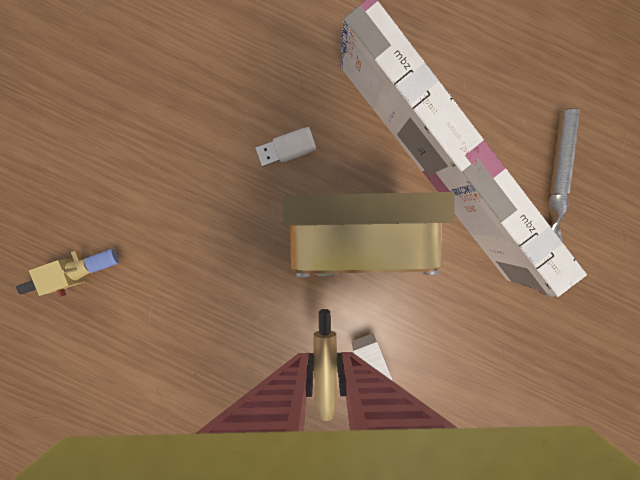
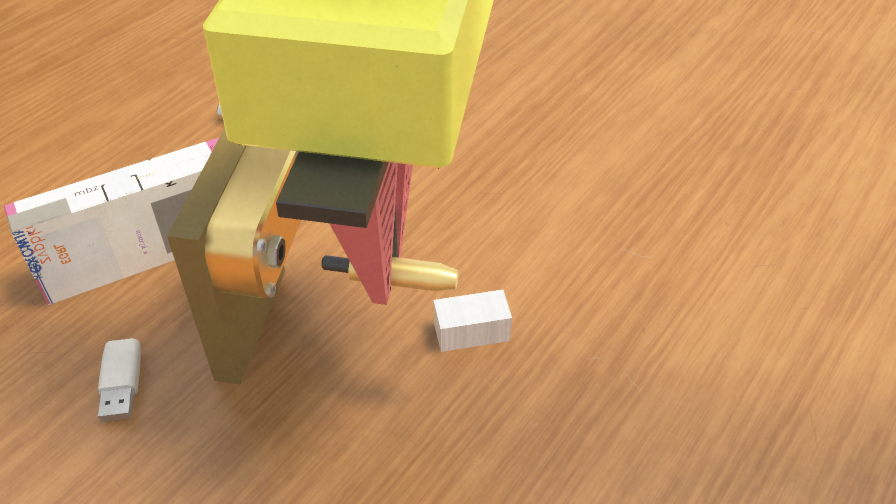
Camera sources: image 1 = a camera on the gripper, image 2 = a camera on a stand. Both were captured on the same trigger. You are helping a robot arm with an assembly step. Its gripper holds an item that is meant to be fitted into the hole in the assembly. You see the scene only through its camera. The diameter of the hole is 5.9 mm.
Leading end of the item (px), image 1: [324, 310]
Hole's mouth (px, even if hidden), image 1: [326, 274]
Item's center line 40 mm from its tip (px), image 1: [326, 395]
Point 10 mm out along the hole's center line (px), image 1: [327, 296]
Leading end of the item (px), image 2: [322, 262]
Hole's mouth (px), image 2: [281, 252]
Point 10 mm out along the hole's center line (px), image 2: [307, 255]
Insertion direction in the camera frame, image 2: [-0.99, -0.13, 0.11]
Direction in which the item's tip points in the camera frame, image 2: [-0.99, -0.13, 0.11]
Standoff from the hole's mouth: 16 mm
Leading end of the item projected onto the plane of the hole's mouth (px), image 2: [280, 256]
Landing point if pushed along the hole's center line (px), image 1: [323, 274]
